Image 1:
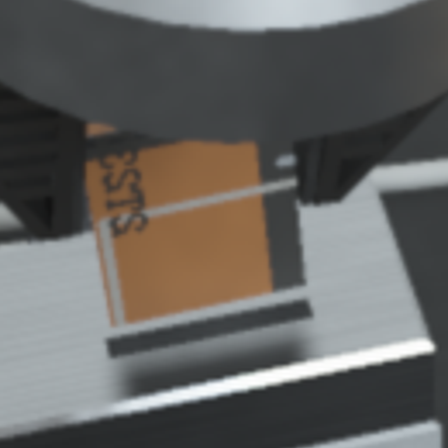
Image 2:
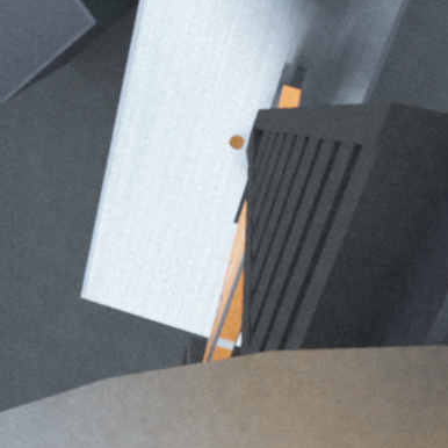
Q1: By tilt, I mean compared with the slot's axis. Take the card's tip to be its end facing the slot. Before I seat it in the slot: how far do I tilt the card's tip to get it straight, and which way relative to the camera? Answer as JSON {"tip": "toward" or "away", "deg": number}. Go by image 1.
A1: {"tip": "toward", "deg": 1.7}

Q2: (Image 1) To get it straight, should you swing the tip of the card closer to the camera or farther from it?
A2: closer

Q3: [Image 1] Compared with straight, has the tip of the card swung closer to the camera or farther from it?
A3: farther
